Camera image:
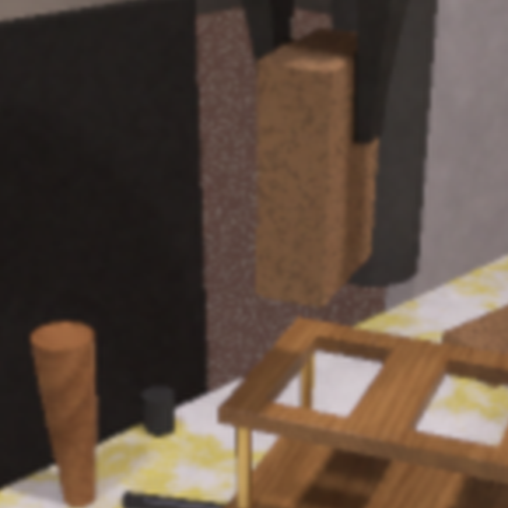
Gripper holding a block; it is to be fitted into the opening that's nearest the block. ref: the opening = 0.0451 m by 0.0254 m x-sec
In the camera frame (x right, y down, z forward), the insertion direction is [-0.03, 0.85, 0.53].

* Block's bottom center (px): [315, 276]
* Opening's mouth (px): [331, 373]
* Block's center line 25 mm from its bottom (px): [318, 188]
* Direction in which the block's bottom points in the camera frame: [-0.04, 0.84, 0.54]
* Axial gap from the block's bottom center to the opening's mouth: 0.036 m
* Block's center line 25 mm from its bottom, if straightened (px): [317, 188]
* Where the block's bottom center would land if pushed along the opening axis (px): [313, 390]

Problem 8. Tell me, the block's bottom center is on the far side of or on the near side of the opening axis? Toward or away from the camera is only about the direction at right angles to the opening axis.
Near side

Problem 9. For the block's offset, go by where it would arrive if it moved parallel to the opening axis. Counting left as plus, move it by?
-5 mm

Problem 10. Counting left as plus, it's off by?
5 mm

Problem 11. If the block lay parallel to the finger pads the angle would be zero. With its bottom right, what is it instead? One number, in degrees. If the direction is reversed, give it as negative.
-1
